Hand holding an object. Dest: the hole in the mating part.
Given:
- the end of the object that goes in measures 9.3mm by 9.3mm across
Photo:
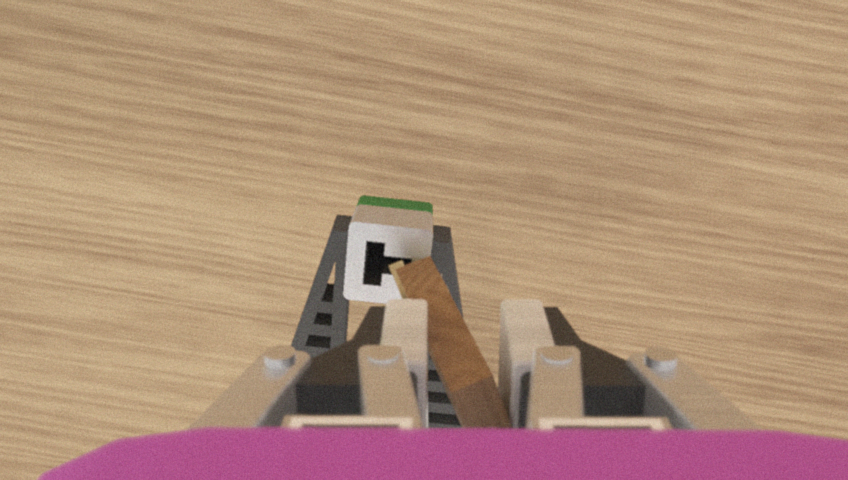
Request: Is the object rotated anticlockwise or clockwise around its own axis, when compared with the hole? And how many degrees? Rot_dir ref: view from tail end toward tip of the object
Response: 25 degrees anticlockwise
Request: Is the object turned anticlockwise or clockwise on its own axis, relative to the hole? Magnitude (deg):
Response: 25 degrees anticlockwise
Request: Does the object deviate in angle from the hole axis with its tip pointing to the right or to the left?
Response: left
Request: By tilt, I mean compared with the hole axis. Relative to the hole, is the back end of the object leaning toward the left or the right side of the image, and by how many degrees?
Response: Toward the right side, 12 degrees
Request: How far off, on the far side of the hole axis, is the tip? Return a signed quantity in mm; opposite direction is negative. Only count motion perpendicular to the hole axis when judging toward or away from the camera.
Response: 0.2
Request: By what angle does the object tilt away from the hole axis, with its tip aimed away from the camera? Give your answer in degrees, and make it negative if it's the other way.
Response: 0
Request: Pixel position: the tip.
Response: (415, 275)
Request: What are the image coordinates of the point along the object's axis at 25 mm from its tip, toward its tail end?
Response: (439, 324)
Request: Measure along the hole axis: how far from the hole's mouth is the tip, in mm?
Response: 3.6 mm
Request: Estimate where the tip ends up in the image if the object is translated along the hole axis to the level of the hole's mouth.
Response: (415, 269)
